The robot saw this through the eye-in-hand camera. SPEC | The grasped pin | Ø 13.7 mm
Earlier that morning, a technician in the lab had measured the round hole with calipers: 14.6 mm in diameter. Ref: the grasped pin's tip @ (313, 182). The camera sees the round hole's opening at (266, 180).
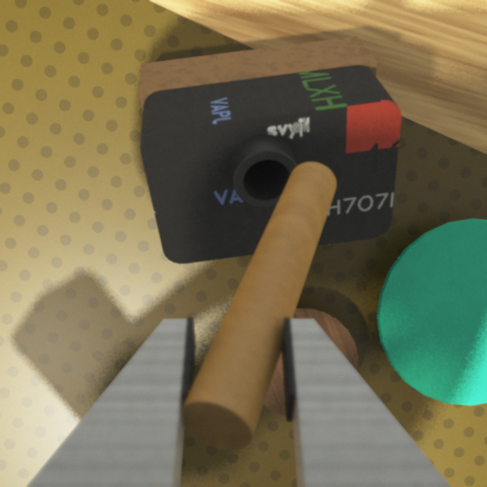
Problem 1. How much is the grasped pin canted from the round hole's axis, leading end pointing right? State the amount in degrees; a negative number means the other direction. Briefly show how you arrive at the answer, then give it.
Leading end at (313, 182)
50 mm back along its center line: (267, 295)
If it were straight, that would be at (357, 300)
The difference has a component of 84.1 px left
At about 4.48 px/mm, that's 84.1 / 4.48 = 18.8 mm
Its tail end leans asin(18.8 / 50) = 22° that way, so its leading end points right
Answer: 22
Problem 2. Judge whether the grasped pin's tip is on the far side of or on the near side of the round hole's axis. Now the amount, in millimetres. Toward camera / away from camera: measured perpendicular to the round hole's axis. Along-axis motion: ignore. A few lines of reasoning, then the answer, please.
Leading end at (313, 182), round hole at (266, 180)
Gap along the axis ≈ 10.5 mm
Pushed straight in, it lands at (306, 164)
Its miss has a component of 2.7 px to the near side
Scale that way ≈ 2.77 px/mm
Offset = 2.7 / 2.77 = 1.0 mm
Answer: near side, 1.0 mm
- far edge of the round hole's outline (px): (273, 198)
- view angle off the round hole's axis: 33°
